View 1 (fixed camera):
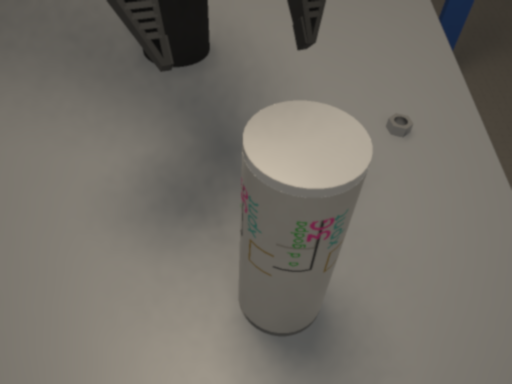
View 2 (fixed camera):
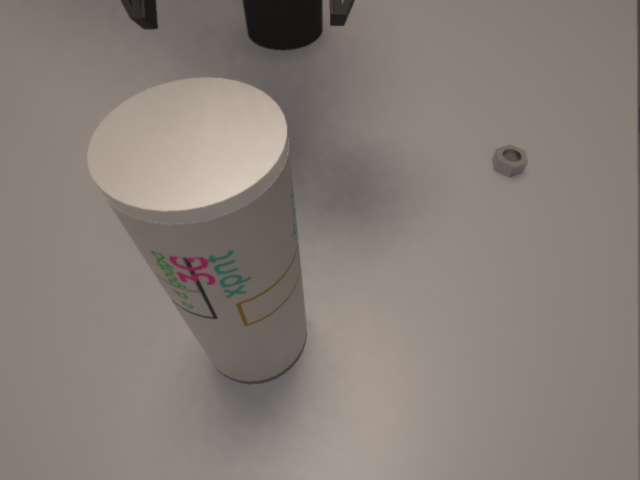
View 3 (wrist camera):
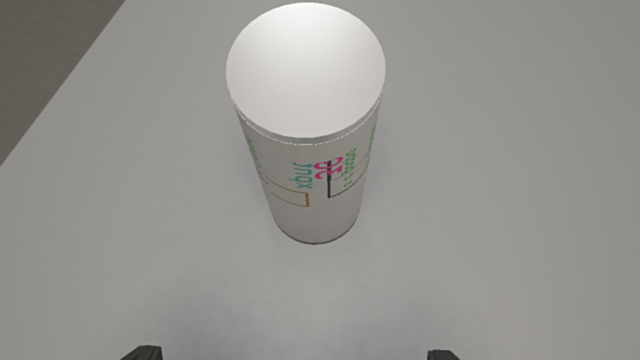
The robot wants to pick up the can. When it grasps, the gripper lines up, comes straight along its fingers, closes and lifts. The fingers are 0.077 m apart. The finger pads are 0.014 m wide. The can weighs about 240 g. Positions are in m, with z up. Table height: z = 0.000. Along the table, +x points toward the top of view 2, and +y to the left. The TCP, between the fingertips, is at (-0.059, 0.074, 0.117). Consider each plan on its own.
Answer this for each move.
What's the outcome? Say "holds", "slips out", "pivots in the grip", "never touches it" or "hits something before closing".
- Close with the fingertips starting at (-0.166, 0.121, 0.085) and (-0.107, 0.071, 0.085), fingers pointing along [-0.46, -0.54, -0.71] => slips out
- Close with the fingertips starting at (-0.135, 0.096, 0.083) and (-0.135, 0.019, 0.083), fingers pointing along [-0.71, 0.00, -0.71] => hits something before closing
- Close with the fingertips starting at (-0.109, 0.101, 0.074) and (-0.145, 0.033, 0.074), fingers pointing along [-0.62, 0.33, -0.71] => slips out
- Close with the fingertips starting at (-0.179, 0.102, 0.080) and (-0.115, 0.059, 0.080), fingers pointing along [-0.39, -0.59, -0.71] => holds
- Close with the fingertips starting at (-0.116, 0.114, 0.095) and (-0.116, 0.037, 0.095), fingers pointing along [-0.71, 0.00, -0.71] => never touches it
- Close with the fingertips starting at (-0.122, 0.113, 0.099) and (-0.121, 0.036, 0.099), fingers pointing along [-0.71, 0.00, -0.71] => slips out
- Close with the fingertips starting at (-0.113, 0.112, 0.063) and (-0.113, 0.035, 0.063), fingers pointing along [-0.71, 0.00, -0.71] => never touches it
